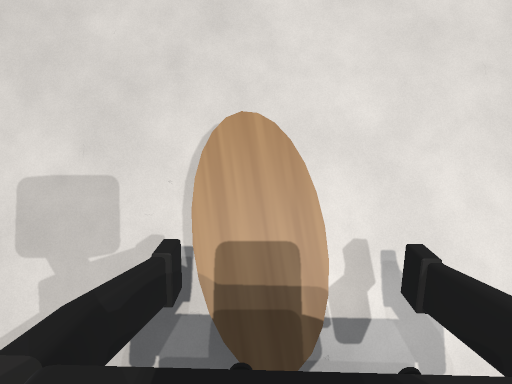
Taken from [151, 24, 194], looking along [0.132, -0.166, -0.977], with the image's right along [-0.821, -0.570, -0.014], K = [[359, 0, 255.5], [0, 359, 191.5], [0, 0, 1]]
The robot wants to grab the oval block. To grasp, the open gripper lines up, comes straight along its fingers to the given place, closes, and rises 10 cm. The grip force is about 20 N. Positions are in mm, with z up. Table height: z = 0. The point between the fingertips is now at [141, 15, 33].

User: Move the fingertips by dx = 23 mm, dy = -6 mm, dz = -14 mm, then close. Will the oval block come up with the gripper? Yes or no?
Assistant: Yes

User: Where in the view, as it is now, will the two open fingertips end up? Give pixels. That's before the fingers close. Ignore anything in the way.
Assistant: [156, 226] and [355, 230]
